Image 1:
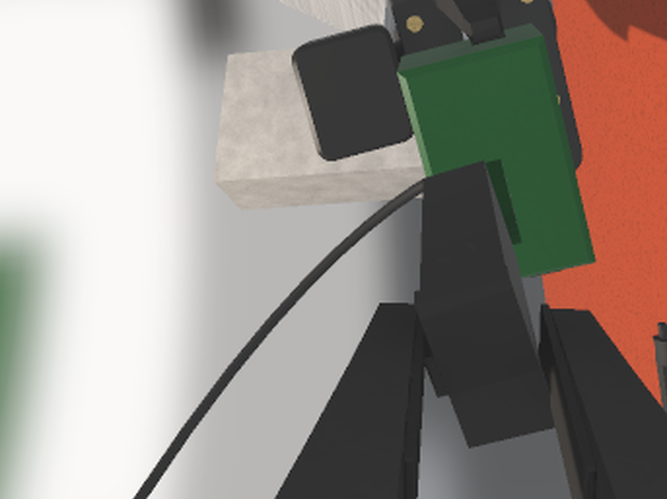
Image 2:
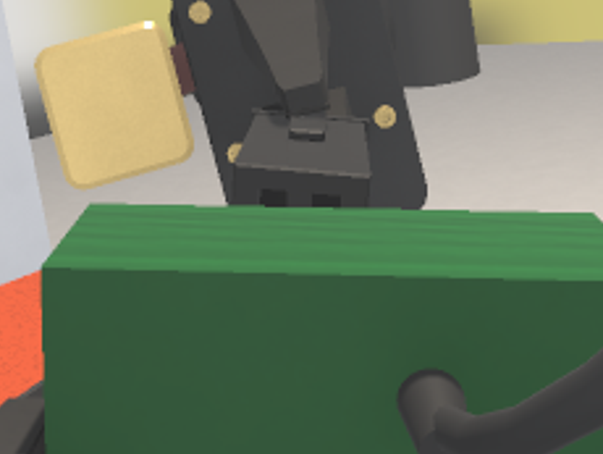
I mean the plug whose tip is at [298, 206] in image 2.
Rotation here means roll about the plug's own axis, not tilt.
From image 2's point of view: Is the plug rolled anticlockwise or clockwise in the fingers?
Clockwise

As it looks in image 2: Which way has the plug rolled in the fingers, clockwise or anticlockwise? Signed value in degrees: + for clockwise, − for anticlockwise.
18

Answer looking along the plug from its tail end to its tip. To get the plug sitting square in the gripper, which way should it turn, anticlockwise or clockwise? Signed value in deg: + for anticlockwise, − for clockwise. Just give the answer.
-18

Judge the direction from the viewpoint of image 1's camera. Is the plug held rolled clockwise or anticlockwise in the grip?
Anticlockwise
